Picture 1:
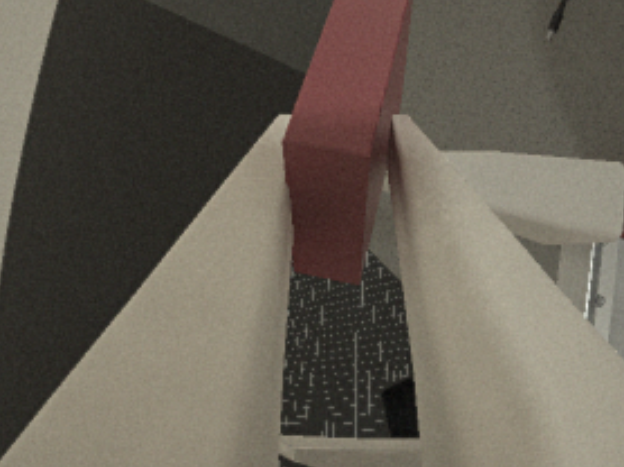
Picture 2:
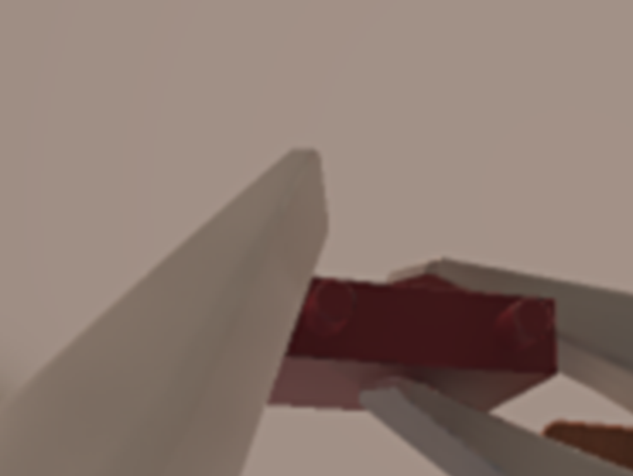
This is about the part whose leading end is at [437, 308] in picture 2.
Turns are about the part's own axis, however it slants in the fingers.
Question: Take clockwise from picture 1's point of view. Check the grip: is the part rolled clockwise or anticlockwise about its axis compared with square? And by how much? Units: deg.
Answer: 13 degrees clockwise
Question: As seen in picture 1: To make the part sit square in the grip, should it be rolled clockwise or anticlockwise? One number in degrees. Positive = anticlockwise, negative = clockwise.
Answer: 13
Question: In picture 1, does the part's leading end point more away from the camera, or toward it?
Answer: Away
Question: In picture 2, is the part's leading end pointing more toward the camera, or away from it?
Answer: Toward
